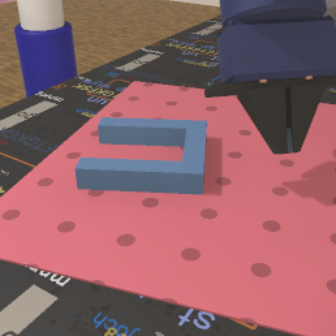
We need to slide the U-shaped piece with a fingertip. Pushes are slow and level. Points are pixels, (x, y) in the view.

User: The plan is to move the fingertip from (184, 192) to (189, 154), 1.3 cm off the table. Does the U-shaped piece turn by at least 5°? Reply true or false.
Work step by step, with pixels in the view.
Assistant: In the view, it goes mostly up.
The center of mass is at (158, 152).
The push's line passes right of the center of mass.
Pushing up, right of the center of mass, turns it counterclockwise.
Answer: true
